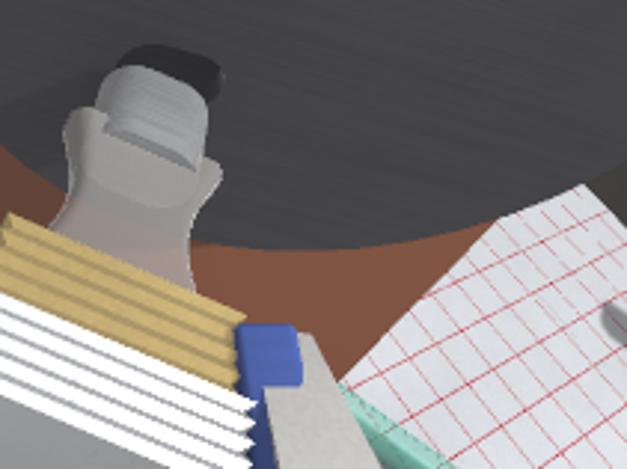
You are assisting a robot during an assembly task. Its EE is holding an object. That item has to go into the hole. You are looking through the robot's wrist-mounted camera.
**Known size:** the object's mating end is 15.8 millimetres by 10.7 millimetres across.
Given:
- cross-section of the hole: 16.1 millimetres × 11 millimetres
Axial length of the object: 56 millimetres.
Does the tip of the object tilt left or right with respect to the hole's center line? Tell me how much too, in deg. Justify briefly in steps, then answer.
Tip at (154, 101)
50 mm back along its center line: (81, 413)
If it were straight, that would be at (186, 452)
The difference has a component of 98.4 px left
At about 9.91 px/mm, that's 98.4 / 9.91 = 9.9 mm
Its tail end leans asin(9.9 / 50) = 11° that way, so its tip points right
Final answer: Right, 11°

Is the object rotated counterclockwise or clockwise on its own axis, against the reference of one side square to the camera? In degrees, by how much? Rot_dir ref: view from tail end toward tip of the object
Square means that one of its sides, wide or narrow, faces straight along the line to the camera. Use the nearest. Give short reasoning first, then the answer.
Across its tip, its midline runs from (106, 80) to (202, 122)
Square to the camera, that would run from (103, 89) to (205, 114)
So it's rolled about 13° clockwise
Final answer: Clockwise, 13°

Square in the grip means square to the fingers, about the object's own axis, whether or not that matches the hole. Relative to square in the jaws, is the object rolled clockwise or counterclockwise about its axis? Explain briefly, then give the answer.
Across its tip, its midline runs from (106, 80) to (202, 122)
Square in the fingers, that would run from (102, 95) to (206, 108)
So it's rolled about 21° clockwise
Final answer: Clockwise

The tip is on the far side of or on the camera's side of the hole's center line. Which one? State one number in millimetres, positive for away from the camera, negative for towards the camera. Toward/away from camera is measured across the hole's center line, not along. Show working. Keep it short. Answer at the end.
Tip at (154, 101), hole at (169, 77)
Gap along the axis ≈ 3.4 mm
Pushed straight in, it lands at (152, 84)
Its miss has a component of 5.8 px away from the camera
Scale that way ≈ 5.03 px/mm
Offset = 5.8 / 5.03 = 1.2 mm
Final answer: +1.2

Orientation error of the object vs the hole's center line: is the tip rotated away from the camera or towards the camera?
Away

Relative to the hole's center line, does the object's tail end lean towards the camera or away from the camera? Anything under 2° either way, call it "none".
Towards
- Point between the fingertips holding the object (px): (84, 344)
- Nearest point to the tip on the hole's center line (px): (170, 94)
